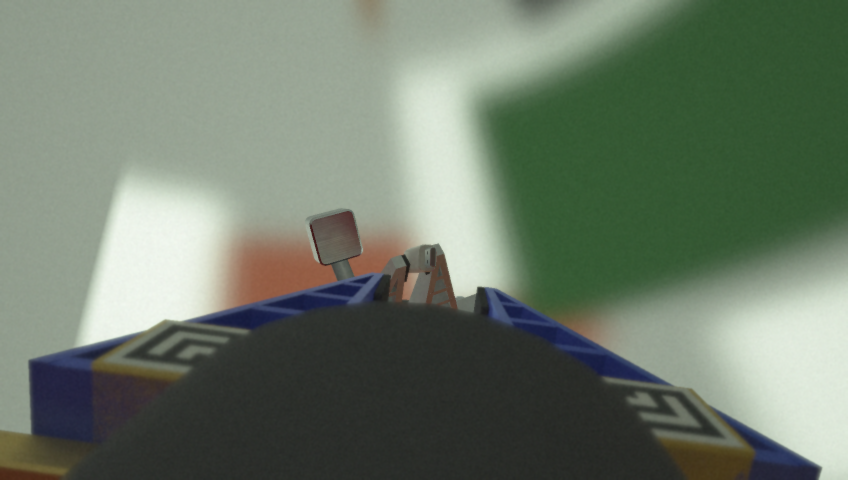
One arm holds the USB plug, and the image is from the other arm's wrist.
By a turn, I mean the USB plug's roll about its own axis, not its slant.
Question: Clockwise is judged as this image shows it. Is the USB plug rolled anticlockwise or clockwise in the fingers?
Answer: clockwise
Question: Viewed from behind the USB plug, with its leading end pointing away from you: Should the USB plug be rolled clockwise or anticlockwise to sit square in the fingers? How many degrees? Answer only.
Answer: 19.2 degrees clockwise
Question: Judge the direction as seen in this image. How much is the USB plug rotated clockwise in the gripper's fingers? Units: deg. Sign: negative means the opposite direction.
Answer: 19.2
